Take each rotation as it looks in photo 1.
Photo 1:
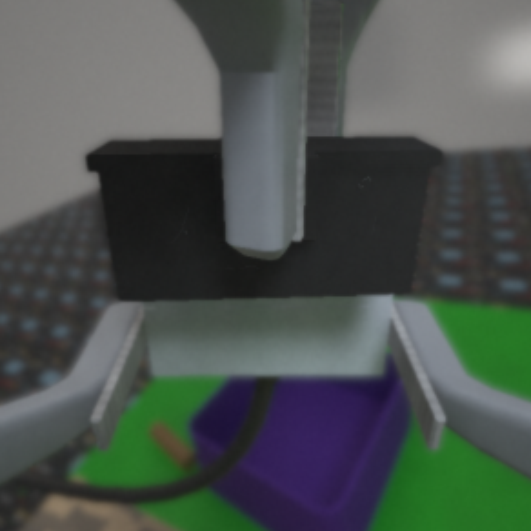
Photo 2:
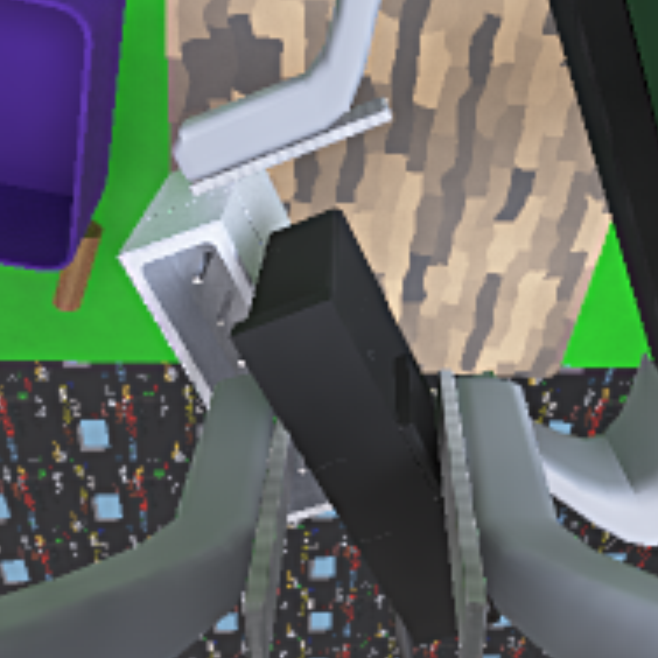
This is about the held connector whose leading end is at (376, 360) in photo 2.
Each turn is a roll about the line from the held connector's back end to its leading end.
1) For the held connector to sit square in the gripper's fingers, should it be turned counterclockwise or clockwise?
Clockwise
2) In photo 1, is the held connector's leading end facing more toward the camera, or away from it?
Away
